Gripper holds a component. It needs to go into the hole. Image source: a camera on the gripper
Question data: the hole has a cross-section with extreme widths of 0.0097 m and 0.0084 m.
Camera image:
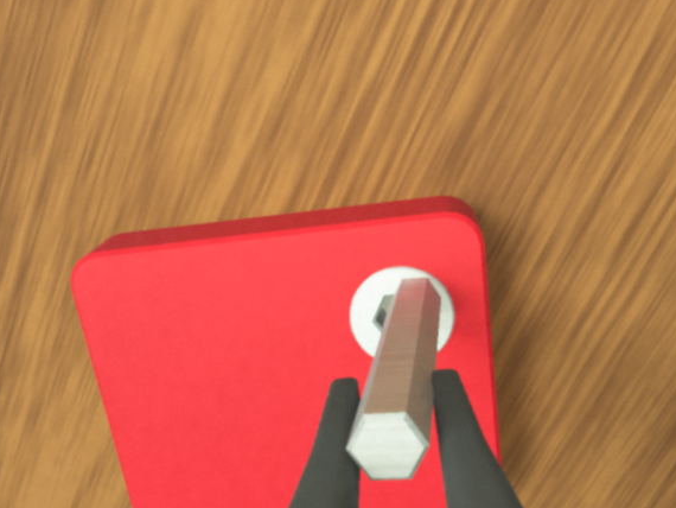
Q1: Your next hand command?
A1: Tilt the component's rear end 3 deg to the right and 4 deg further from the camera, pivoting on its tip. Shift the component 2.5 mm to the left and 4.3 mm further from the camera. Then guide it straight in.
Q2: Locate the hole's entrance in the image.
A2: [401, 318]
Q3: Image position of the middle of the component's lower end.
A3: [416, 298]
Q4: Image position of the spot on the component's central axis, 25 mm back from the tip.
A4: [407, 341]
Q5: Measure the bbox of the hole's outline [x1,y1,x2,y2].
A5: [376, 295, 427, 340]
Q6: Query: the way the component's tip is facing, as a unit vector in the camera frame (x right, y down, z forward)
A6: [0.11, -0.32, 0.94]
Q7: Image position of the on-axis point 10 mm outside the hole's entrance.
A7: [401, 338]
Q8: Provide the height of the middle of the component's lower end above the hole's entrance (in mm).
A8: 1.4
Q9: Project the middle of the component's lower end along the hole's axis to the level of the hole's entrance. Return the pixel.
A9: [416, 296]
